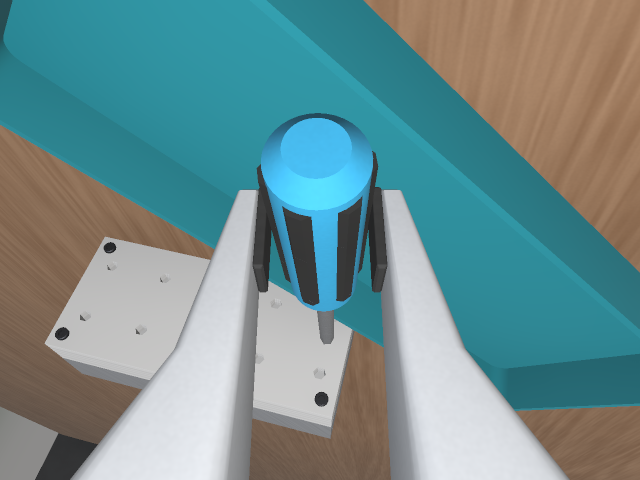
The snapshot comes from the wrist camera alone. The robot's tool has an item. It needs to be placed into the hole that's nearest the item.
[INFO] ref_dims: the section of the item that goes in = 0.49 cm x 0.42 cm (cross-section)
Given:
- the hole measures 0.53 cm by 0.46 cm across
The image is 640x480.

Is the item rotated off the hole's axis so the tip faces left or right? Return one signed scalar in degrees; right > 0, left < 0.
1
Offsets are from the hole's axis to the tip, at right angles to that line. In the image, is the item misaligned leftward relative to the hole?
No
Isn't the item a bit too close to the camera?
No
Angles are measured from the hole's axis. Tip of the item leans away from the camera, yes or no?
Yes
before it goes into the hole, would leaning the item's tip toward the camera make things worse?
no
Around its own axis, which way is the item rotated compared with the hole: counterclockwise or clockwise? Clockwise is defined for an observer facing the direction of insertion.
counterclockwise
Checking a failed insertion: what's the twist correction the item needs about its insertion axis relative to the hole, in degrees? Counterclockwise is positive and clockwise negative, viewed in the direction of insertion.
-14°
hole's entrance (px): [319, 373]
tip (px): [327, 338]
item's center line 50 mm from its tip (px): [324, 300]
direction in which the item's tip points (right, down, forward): [0.02, 0.38, 0.92]
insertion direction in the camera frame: [0.00, 0.54, 0.84]
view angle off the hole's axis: 18°
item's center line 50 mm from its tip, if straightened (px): [329, 271]
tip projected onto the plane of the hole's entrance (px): [326, 365]
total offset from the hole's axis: 4.2 mm
